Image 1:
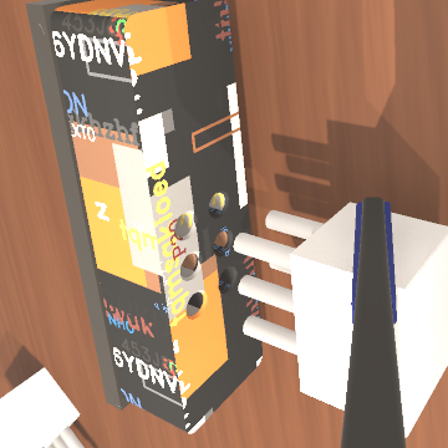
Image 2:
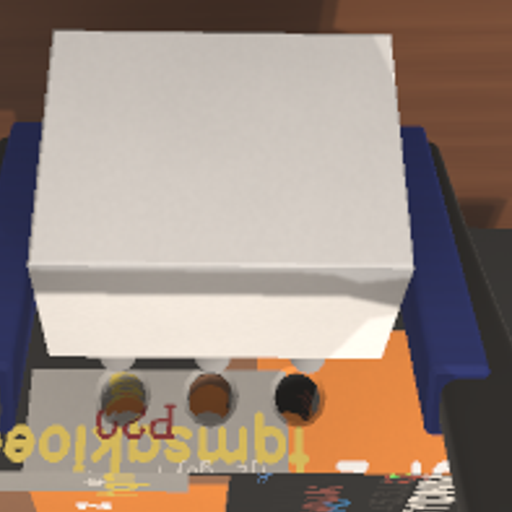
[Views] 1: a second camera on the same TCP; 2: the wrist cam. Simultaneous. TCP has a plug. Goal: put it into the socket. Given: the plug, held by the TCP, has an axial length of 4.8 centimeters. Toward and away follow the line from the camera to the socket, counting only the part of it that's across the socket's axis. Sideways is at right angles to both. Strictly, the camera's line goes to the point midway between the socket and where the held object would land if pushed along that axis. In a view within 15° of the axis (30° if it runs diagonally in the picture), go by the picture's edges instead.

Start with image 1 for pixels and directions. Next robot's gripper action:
It's lined up and straight, so slide it straight in.
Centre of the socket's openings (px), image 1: [207, 254]
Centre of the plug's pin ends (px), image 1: [260, 271]
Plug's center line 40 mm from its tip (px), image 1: [399, 318]
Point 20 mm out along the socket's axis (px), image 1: [266, 274]
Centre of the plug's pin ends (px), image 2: [213, 303]
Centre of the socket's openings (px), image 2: [210, 348]
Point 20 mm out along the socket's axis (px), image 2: [213, 298]
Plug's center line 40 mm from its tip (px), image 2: [220, 172]
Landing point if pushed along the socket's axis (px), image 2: [210, 347]
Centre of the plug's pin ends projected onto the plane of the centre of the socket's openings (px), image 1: [208, 253]
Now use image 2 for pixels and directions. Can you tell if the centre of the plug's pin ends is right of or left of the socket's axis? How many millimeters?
0.0 mm
